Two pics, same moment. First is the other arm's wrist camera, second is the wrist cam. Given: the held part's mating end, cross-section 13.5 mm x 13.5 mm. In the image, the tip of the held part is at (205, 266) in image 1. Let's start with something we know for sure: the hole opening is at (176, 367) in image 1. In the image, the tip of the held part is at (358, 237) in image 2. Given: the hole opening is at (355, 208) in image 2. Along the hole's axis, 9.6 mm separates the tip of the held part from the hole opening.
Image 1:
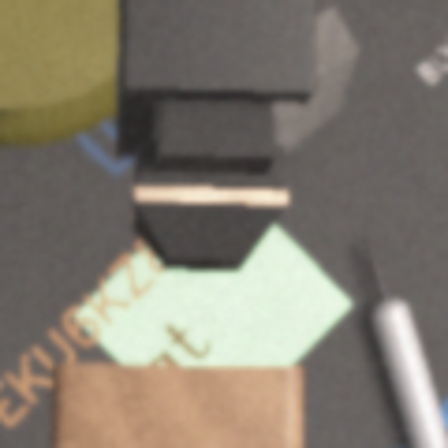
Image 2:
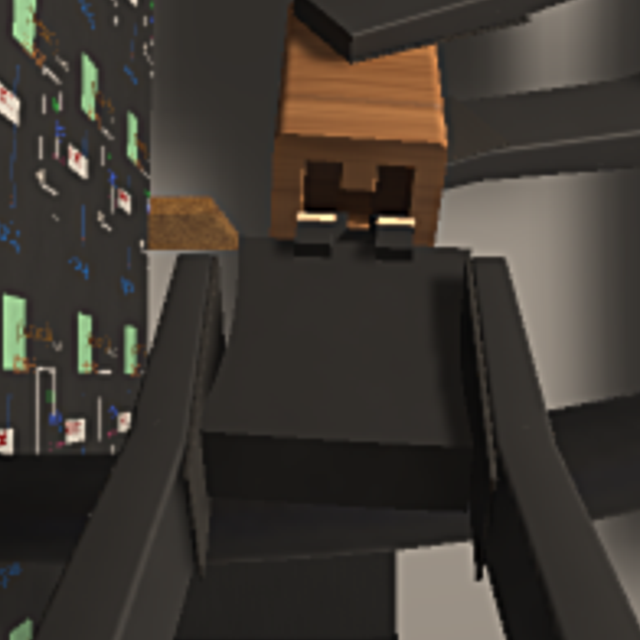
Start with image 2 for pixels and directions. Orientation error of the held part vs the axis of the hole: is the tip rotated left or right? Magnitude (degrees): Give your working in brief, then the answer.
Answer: Tip at (358, 237)
30 mm back along its center line: (339, 409)
If it were straight, that would be at (359, 412)
The difference has a component of 19.7 px left
At about 9.58 px/mm, that's 19.7 / 9.58 = 2.1 mm
Its rear end leans asin(2.1 / 30) = 4° that way, so its tip points right
Answer: right, 4 degrees
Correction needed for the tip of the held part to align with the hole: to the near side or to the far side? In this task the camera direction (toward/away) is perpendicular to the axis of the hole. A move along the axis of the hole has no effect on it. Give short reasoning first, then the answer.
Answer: Image 2: tip at (358, 237), hole at (355, 208)
Image 1: tip at (205, 266), hole at (176, 367)
Let g be the gap along the axis, d the offset away from image 2's camera, and s the offset to the right in image 2
s ≈ 0.3 mm
In image 2 it looks 3.6 mm out along the axis: 0.59 g + 0.8 d = 3.6
In image 1 it looks 9.6 mm out along the axis: 1.0 g + 0.02 s = 9.6
Solving: g = 9.6 mm, d = -2.6 mm
Answer: far side
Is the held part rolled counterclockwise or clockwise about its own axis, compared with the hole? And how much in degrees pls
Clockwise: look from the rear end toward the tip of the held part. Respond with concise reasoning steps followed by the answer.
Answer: Across its tip, its midline runs from (329, 235) to (387, 238)
Matched to the hole, that would run from (329, 234) to (387, 240)
So it's rolled about 3° counterclockwise
Answer: counterclockwise, 3 degrees
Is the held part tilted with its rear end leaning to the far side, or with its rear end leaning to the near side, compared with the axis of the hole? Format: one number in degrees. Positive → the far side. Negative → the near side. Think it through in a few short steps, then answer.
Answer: Tip at (358, 237)
30 mm back along its center line: (339, 409)
If it were straight, that would be at (359, 412)
The difference has a component of 2.2 px to the near side
At about 6.57 px/mm, that's 2.2 / 6.57 = 0.3 mm
Its rear end leans asin(0.3 / 30) = 1° that way, so its tip points to the far side
Answer: -1
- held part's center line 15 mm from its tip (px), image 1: (206, 113)
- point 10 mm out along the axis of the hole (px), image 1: (177, 261)
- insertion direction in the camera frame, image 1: [-0.01, 1.00, 0.05]
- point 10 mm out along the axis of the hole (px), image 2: (355, 255)
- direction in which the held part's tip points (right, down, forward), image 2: [0.04, -0.57, 0.82]
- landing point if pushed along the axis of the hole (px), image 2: (357, 192)
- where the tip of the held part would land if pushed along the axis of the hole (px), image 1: (204, 367)
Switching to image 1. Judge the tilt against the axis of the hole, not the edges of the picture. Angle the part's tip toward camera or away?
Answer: away
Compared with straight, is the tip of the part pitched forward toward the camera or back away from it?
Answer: The tip is pitched forward toward the camera.
